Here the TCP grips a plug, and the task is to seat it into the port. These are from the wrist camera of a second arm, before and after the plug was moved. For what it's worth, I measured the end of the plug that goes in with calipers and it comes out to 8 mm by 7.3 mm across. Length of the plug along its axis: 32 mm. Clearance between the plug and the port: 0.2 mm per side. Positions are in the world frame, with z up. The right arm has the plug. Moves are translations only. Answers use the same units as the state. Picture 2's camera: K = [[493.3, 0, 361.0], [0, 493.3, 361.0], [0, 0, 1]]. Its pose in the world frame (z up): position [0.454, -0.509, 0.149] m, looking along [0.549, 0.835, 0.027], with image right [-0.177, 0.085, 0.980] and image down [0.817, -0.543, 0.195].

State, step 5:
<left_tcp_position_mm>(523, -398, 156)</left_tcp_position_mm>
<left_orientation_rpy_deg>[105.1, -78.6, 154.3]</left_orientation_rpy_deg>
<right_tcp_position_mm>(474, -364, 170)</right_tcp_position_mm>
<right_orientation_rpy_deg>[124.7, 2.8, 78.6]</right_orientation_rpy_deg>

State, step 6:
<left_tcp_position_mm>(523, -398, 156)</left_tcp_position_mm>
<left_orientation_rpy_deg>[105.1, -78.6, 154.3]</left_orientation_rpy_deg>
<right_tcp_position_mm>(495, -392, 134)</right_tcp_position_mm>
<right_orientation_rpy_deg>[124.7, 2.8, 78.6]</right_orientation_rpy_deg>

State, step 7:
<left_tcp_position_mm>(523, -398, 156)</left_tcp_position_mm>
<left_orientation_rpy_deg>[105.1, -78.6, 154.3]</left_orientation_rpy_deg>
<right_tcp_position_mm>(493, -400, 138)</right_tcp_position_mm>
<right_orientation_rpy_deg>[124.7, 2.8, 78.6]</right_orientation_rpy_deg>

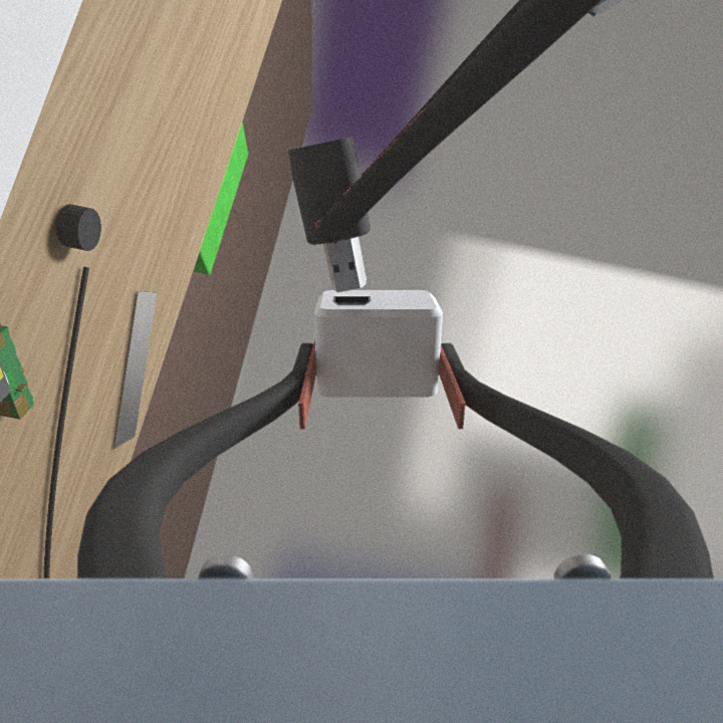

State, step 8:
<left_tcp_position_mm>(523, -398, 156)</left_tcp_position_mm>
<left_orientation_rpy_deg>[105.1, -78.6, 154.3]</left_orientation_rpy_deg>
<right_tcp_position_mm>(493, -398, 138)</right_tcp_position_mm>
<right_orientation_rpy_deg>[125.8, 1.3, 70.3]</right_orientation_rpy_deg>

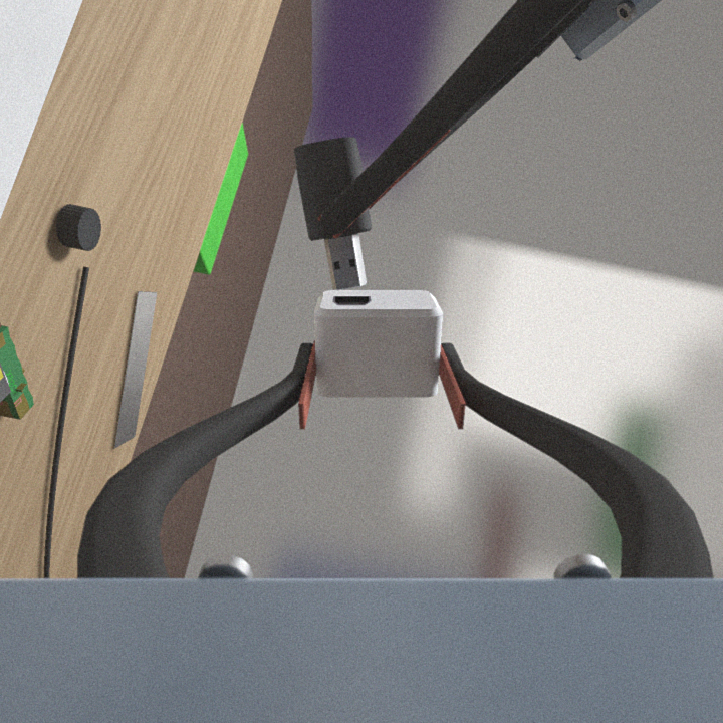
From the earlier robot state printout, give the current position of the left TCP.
(523, -398, 156)

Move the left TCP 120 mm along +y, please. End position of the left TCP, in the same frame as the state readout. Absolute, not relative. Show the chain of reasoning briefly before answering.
Now at (523, -398, 156)
Move by (0, 120, 0)
x: 523 + 0 = 523
y: -398 + 120 = -278
z: 156 + 0 = 156
Final answer: (523, -278, 156)

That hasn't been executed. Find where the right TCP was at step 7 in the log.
(493, -400, 138)
